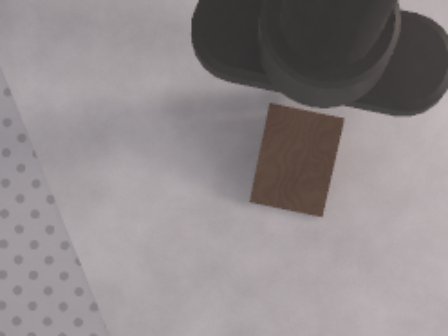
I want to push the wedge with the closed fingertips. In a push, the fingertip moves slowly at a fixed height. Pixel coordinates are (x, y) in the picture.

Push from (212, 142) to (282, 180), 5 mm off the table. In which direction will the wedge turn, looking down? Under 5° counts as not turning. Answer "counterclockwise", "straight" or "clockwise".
counterclockwise
